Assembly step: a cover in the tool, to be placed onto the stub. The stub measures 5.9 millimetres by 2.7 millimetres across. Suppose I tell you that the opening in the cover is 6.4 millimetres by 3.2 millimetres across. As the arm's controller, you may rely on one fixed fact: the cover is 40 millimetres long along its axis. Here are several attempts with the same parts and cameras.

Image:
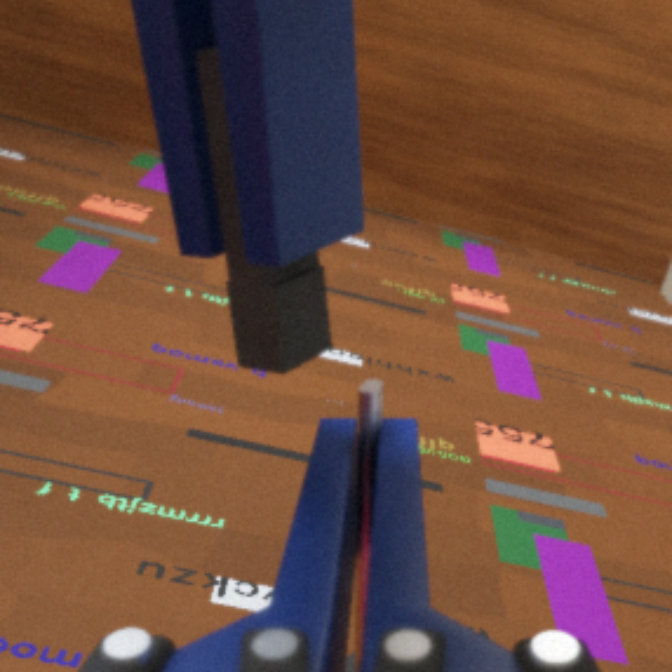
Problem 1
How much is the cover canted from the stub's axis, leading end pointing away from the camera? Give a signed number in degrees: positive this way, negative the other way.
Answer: +2.3
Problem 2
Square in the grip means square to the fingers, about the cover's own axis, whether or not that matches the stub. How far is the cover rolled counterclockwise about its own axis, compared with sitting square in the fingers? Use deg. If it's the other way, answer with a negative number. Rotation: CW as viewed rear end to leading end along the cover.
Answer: 0.0
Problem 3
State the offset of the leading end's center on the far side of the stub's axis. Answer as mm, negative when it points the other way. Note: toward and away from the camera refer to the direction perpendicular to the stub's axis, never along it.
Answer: 0
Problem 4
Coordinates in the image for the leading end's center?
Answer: (286, 357)
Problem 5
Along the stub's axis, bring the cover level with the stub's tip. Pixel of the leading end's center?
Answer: (286, 385)
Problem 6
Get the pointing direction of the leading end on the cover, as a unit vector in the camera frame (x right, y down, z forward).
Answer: [0.05, 0.89, 0.45]

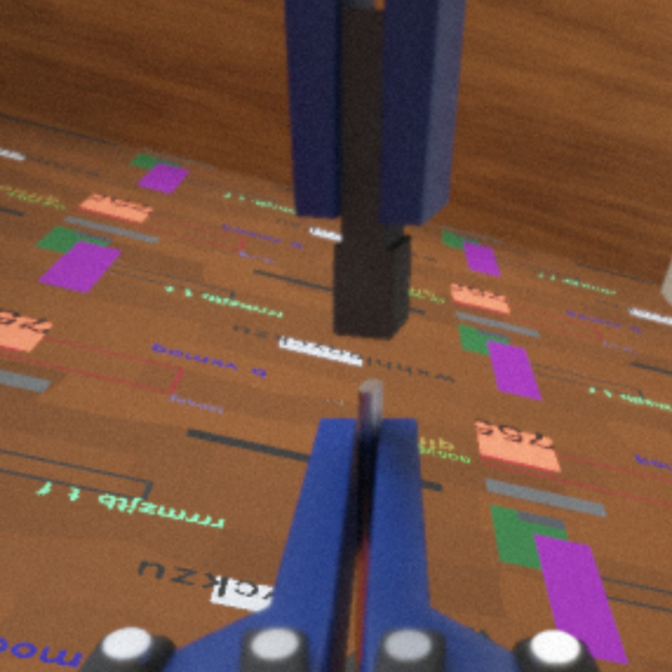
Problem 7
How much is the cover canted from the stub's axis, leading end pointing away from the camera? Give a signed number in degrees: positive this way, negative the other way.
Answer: 0.0
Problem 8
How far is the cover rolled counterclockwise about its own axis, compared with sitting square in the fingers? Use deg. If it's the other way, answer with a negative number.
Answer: 0.0
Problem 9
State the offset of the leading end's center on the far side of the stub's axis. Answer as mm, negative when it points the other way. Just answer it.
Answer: 0
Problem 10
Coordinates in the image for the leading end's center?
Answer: (372, 327)
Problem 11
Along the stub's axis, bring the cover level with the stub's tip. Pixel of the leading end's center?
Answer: (370, 386)
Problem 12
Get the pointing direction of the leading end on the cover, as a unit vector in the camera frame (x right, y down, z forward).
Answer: [-0.04, 0.91, 0.40]

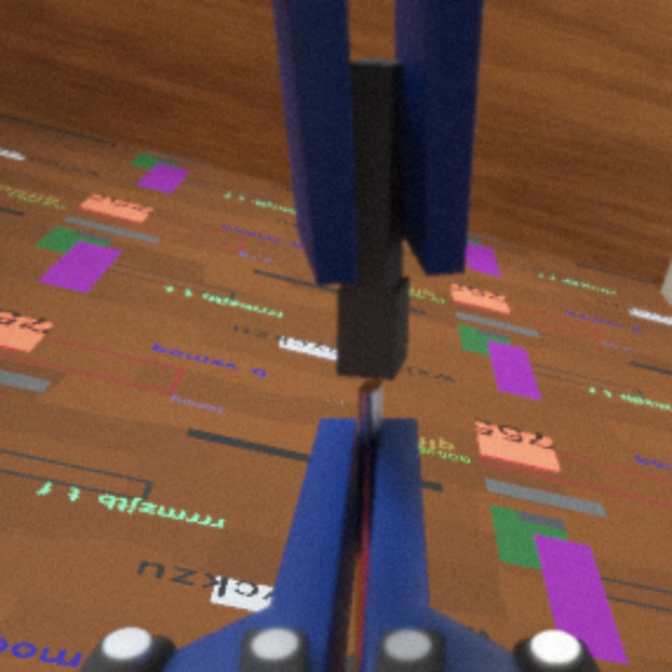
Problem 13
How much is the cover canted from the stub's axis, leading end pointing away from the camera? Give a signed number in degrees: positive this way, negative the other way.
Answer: 0.0
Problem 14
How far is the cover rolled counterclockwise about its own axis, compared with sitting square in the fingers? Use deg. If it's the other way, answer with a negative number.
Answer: -21.3
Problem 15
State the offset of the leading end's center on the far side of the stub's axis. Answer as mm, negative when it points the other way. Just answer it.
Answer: +1
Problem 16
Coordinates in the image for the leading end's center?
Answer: (373, 366)
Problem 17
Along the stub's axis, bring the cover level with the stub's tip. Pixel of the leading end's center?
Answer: (372, 383)
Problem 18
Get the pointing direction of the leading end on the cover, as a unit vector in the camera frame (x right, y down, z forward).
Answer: [-0.04, 0.91, 0.40]

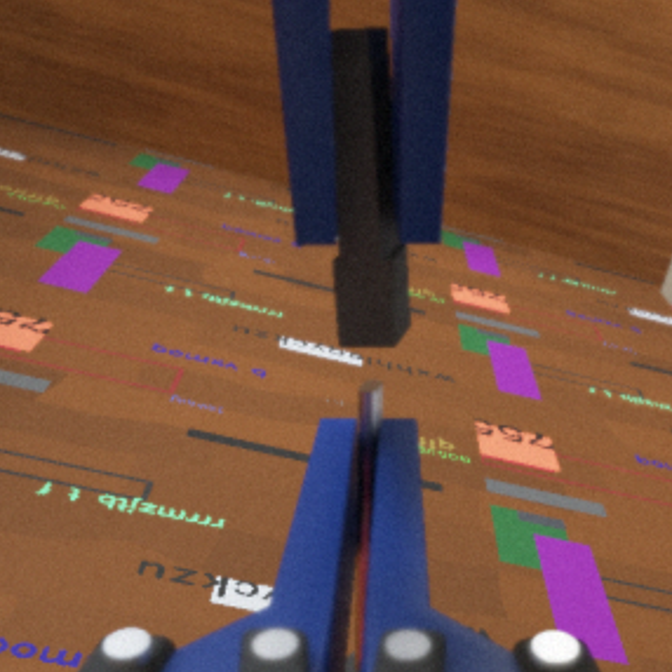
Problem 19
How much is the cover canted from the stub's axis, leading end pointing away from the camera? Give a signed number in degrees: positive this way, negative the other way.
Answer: -1.3
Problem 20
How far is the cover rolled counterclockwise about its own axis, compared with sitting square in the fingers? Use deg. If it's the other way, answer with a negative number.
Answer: -15.1
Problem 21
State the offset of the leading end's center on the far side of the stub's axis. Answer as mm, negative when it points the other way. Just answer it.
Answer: +3
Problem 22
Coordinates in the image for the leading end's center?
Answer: (375, 337)
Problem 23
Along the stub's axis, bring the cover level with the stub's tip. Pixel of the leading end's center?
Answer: (375, 379)
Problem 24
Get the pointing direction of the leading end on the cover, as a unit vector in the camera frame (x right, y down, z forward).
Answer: [0.04, 0.92, 0.39]
